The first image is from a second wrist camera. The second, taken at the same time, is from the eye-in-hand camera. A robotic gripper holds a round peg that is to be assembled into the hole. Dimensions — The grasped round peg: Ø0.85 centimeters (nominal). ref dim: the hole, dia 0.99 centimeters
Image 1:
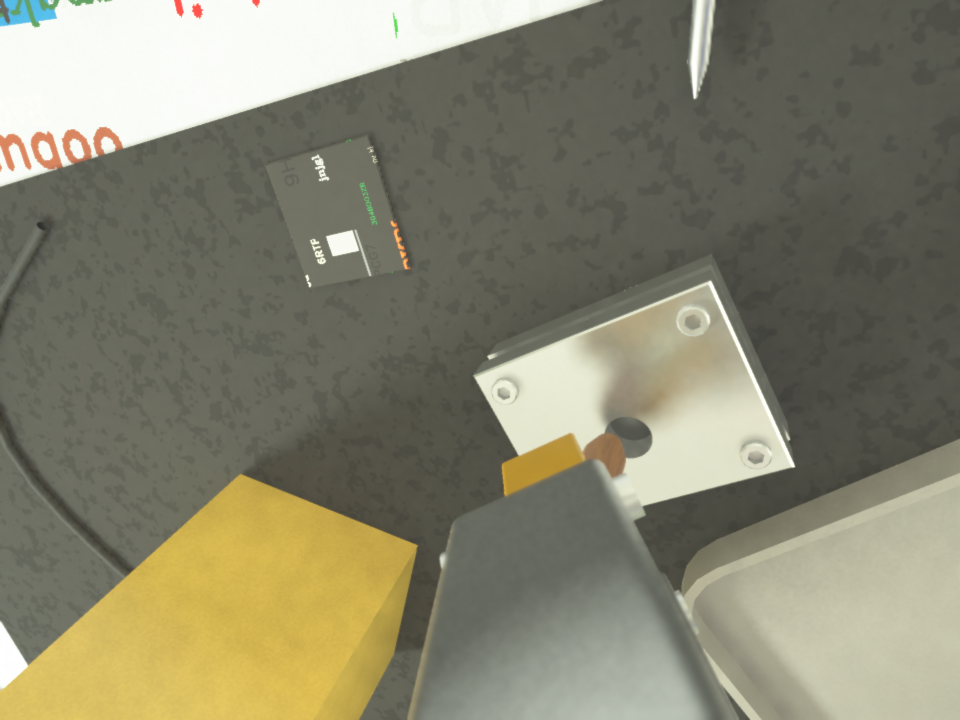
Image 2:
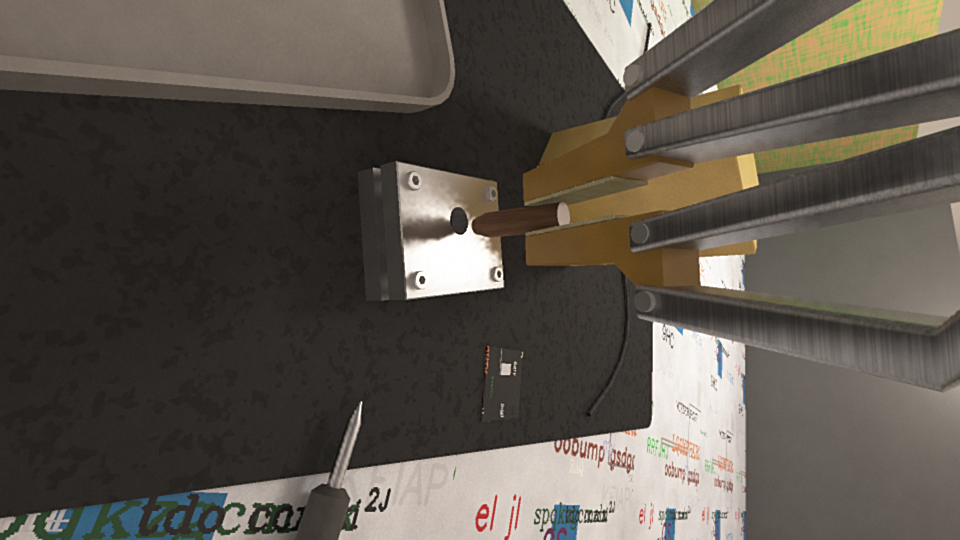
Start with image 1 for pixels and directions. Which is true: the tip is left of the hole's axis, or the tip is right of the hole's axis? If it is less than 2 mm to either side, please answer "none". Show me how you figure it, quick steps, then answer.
Tip at (608, 444), hole at (628, 437)
Gap along the axis ≈ 5.1 mm
Pushed straight in, it lands at (611, 432)
Its miss has a component of 17.1 px left
Scale that way ≈ 4.95 px/mm
Offset = 17.1 / 4.95 = 3.5 mm
So: Left
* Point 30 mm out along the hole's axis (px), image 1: (607, 527)
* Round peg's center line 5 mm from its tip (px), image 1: (604, 457)
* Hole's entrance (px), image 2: (459, 221)
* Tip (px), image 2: (476, 226)
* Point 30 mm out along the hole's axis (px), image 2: (535, 209)
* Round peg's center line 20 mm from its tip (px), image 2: (527, 220)
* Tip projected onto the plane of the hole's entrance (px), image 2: (464, 228)

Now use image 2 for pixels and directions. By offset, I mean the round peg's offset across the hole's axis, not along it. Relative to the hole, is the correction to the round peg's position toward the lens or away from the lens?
Toward the lens

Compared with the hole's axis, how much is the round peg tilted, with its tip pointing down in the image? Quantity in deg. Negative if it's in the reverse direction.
-1

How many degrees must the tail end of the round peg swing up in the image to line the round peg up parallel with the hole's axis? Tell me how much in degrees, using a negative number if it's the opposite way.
1

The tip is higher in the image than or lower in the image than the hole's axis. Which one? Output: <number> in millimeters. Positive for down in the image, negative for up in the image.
2.6

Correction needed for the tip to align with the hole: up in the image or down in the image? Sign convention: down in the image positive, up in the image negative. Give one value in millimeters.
-2.6
